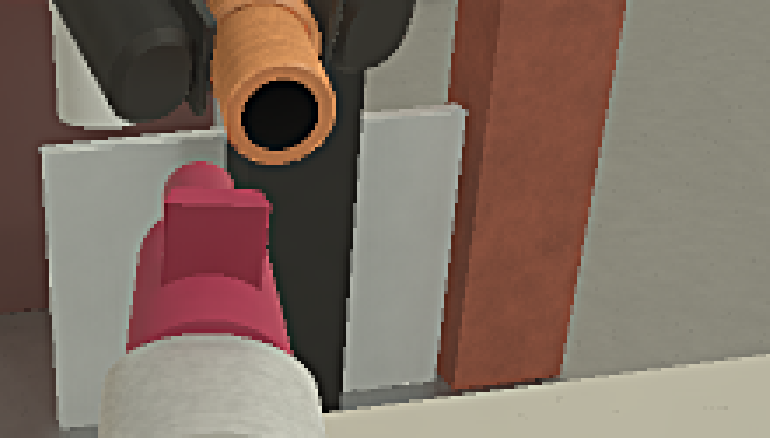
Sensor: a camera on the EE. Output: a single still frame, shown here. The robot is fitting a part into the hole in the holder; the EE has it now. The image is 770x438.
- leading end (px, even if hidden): (199, 193)
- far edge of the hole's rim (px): (288, 149)
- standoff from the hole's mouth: 0.0026 m
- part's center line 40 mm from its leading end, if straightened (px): (242, 417)
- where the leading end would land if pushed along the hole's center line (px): (197, 182)
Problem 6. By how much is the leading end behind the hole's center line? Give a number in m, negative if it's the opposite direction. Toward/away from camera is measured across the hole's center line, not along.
+0.0052
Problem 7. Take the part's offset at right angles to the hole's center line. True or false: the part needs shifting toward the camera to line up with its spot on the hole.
True
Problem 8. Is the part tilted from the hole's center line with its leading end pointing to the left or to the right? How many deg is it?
right, 3.0°
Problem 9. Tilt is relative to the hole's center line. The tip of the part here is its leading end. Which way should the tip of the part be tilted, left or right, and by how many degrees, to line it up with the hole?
Left, 3.0 degrees
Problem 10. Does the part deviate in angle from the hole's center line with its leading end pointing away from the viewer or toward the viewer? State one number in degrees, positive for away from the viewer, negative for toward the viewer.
+4.7
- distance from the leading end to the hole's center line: 0.0120 m
